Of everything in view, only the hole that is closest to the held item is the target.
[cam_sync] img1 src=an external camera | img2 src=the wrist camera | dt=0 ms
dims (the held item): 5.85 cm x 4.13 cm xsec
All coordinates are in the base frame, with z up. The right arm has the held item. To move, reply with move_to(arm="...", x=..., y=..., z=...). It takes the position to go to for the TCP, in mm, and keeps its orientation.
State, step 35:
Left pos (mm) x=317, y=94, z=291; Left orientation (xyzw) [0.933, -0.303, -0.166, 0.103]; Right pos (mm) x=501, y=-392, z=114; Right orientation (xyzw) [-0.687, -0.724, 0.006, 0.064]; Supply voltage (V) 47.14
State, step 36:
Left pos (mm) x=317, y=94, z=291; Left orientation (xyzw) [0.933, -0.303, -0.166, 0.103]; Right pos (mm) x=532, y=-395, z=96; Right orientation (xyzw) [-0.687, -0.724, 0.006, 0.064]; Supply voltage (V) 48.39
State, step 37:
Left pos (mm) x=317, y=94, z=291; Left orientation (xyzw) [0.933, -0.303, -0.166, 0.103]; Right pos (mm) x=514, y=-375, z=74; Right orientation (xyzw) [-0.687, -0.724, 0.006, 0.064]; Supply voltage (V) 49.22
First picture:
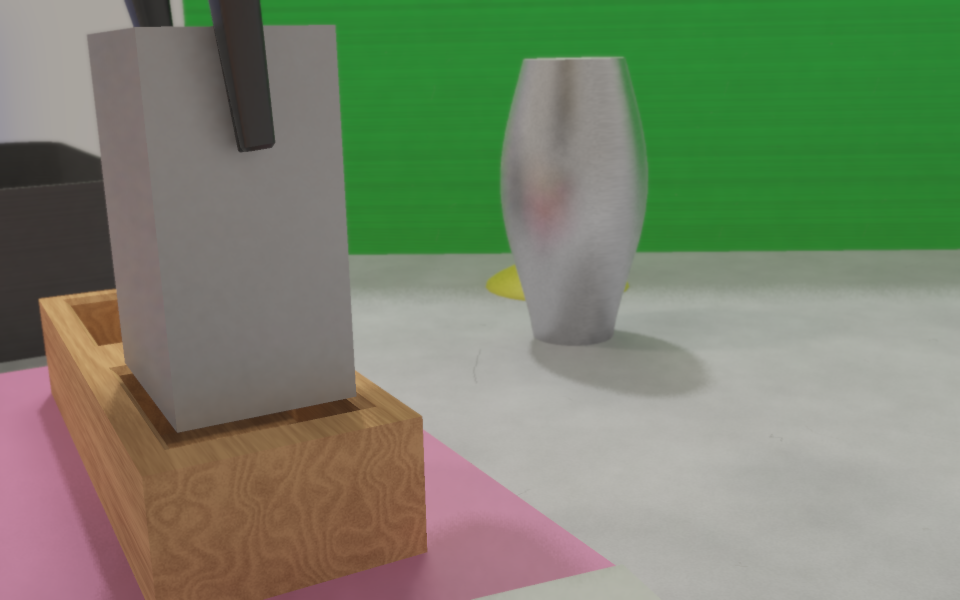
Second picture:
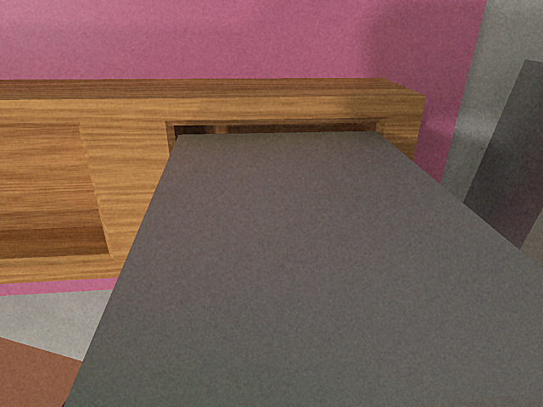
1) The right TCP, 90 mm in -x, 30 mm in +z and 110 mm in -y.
move_to(arm="right", x=424, y=-485, z=104)
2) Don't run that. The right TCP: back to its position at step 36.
move_to(arm="right", x=532, y=-395, z=96)
